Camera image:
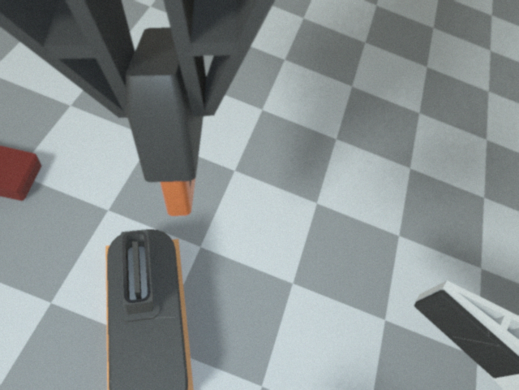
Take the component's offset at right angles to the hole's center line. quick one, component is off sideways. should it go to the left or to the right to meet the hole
to the left

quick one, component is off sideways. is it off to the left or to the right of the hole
to the right

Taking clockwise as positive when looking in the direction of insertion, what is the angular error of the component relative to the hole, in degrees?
10.5°

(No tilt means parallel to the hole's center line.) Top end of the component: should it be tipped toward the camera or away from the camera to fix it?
toward

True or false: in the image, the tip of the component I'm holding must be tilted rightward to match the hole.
False

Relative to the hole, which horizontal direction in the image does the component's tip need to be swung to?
Left

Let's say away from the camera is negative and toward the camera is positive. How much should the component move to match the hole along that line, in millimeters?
+4 mm
